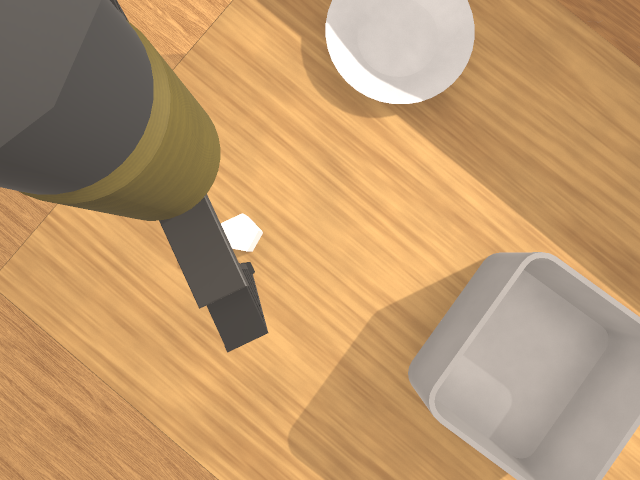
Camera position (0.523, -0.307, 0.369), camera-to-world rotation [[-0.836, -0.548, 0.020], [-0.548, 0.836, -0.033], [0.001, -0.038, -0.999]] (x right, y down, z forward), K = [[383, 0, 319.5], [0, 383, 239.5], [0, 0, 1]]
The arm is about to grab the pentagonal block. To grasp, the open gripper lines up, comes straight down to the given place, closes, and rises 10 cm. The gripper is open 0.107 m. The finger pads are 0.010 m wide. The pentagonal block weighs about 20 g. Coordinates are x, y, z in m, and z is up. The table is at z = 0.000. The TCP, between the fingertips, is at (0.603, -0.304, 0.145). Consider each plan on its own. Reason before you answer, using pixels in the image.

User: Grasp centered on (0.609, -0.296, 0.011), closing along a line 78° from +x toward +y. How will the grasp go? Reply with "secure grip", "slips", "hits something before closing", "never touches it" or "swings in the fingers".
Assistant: Open fingertips: (194, 254) and (276, 174)
Their height above the table: 0.011 m
Way in: clear.
The fingers overlap it by 0.018 m from their tips.
They meet a corner or a slope.
That's too steep for friction to hold.
Answer: slips

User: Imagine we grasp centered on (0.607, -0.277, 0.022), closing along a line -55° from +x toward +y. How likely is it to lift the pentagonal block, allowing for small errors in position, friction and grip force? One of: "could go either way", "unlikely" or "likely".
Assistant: Open fingertips: (222, 173) and (224, 290)
Their height above the table: 0.022 m
Way in: clear.
The fingers overlap it by 0.007 m from their tips.
Width at the pads: 0.023 m
Once gripped, the pads press on it about 20° from head-on.
Weight: about 20 g
Center of mass: (241, 233), 0.013 m horizontally from the middle of where it's gripped
The pads can hold that.
Answer: likely

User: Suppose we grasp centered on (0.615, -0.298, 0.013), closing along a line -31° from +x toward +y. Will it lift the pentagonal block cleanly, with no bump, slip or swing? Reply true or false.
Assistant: Open fingertips: (207, 157) and (255, 260)
Their height above the table: 0.013 m
Way in: clear.
The fingers overlap it by 0.016 m from their tips.
Width at the pads: 0.032 m
Once gripped, the pads press on it head-on.
Weight: about 20 g
Center of mass: (241, 233), 0.002 m horizontally from the middle of where it's gripped
The pads can hold that.
Answer: true

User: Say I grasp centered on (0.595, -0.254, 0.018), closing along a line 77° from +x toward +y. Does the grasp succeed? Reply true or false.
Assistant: Open fingertips: (178, 300) and (264, 219)
Their height above the table: 0.018 m
Way in: clear.
The fingers overlap it by 0.011 m from their tips.
Width at the pads: 0.032 m
Once gripped, the pads press on it head-on.
Weight: about 20 g
Center of mass: (241, 233), 0.005 m horizontally from the middle of where it's gripped
The pads can hold that.
Answer: true

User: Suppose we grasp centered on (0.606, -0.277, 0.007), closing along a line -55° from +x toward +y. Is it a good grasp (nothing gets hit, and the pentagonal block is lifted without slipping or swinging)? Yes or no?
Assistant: Open fingertips: (227, 177) and (229, 290)
Their height above the table: 0.007 m
Way in: clear.
The fingers overlap it by 0.022 m from their tips.
Width at the pads: 0.024 m
Once gripped, the pads press on it about 20° from head-on.
Weight: about 20 g
Center of mass: (241, 233), 0.013 m horizontally from the middle of where it's gripped
The pads can hold that.
Answer: Yes

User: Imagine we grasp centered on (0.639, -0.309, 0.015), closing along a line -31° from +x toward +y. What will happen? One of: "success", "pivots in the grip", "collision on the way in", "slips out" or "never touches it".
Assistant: Open fingertips: (192, 133) and (240, 236)
Their height above the table: 0.015 m
Way in: a finger hits the pentagonal block at (246, 240).
Answer: collision on the way in
